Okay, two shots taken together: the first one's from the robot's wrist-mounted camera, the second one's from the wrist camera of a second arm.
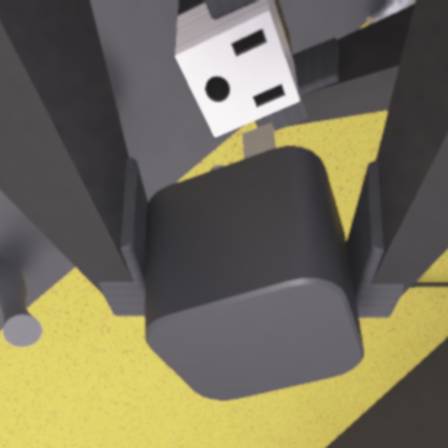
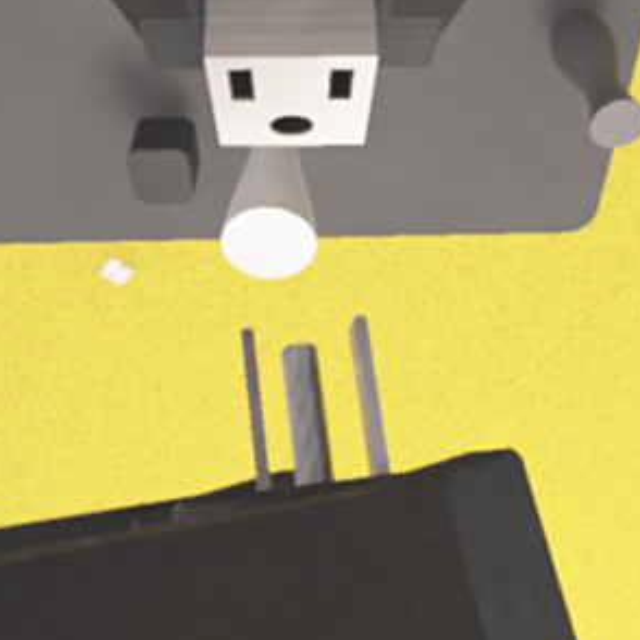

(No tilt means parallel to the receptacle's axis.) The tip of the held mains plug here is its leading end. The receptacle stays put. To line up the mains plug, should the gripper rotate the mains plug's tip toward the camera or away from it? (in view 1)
Rotate the tip 6.5° away from the camera.

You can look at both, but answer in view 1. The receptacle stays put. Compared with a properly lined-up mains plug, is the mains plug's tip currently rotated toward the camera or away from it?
The tip is rotated 6.5° toward the camera.

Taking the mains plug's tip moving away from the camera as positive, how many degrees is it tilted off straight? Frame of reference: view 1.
-6.5°

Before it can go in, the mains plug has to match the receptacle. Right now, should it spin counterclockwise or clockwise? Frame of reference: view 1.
counterclockwise

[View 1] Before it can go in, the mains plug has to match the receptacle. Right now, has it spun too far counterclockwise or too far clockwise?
clockwise

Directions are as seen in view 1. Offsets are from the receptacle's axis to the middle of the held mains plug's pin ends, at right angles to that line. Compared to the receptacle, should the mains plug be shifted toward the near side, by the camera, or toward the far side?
Toward the near side, 0.7 mm.

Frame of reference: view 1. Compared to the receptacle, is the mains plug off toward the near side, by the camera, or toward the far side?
Toward the far side, 0.7 mm.

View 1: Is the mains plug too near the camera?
No
